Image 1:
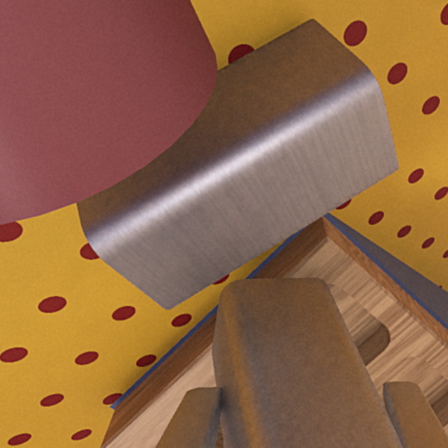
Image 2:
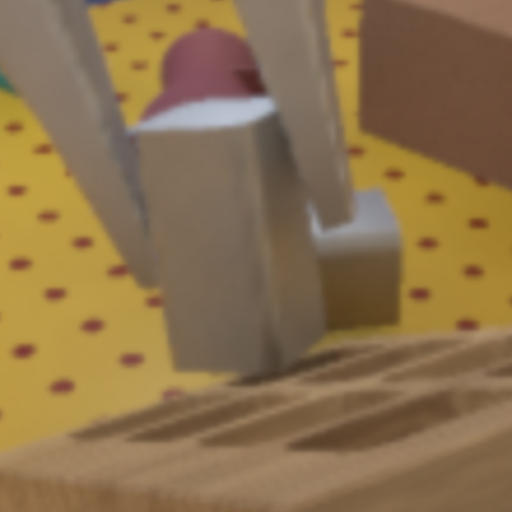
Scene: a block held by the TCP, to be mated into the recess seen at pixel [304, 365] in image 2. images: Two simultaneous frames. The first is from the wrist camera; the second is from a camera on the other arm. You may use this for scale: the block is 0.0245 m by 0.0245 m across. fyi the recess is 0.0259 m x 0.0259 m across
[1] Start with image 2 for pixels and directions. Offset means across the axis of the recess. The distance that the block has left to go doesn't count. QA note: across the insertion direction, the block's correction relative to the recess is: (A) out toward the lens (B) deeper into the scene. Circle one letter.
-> A
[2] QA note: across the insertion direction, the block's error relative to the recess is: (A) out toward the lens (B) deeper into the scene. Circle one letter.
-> B
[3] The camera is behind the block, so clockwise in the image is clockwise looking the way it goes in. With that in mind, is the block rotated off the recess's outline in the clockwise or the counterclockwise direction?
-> It's rotated off in the counterclockwise direction.
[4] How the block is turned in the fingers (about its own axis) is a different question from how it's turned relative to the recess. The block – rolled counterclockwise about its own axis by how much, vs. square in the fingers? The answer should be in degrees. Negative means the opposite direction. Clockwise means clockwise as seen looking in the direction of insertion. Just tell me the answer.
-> -12
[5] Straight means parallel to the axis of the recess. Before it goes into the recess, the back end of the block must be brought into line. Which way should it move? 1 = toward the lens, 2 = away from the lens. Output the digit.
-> 2
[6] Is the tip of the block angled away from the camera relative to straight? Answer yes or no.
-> yes
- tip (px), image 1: (270, 320)
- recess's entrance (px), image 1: (326, 342)
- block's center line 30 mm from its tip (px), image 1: (304, 440)
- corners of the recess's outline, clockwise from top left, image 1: (250, 346), (327, 275), (399, 337), (324, 402)
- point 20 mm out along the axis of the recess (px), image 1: (337, 402)
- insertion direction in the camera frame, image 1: [-0.12, -0.32, 0.94]
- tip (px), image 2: (251, 350)
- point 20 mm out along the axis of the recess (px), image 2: (276, 260)
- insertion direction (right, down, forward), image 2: [0.26, 0.97, 0.01]
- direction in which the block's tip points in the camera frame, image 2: [0.12, 0.97, 0.23]
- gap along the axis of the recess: 4.1 mm
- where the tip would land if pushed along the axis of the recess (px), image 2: (256, 371)
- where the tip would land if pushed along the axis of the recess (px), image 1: (270, 310)
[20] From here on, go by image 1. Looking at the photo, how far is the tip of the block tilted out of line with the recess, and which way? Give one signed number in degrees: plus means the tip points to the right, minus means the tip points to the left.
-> -10°
